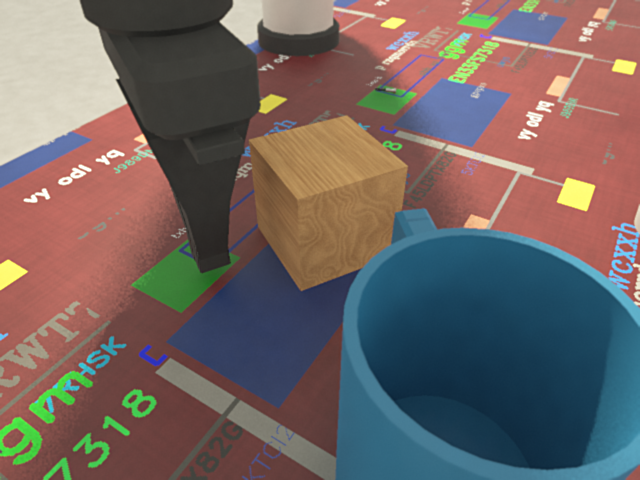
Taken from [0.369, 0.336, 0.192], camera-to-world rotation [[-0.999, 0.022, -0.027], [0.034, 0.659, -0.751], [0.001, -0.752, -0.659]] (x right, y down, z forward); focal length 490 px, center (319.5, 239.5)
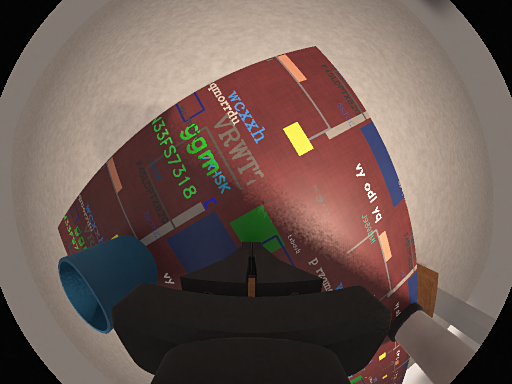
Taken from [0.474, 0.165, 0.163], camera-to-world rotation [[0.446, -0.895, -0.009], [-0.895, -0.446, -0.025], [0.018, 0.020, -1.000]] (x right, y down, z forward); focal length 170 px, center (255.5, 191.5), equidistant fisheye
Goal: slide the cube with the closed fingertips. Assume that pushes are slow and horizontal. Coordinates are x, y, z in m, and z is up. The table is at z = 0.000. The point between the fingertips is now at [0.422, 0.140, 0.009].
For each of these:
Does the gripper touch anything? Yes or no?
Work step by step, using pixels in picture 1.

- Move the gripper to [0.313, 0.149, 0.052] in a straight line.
Path of the gripper's tip: [210, 258] to [422, 201]
Height above the table: 0.009 m to 0.052 m
After 0.033 m, a finger hits the cube at [293, 194].
Answer: Yes
